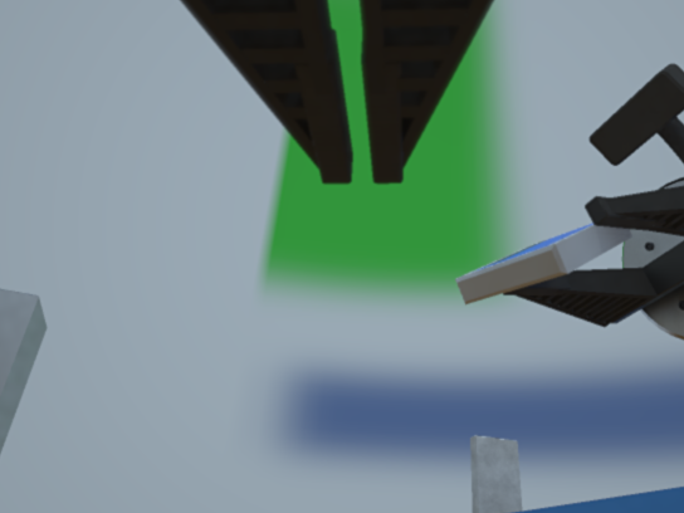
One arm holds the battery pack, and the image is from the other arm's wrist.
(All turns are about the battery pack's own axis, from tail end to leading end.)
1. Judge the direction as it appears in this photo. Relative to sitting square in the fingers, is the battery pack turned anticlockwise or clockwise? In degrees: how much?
Clockwise, 16 degrees

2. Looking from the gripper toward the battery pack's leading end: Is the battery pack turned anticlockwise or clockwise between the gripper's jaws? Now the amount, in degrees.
Anticlockwise, 16 degrees

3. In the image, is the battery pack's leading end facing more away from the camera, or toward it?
Toward
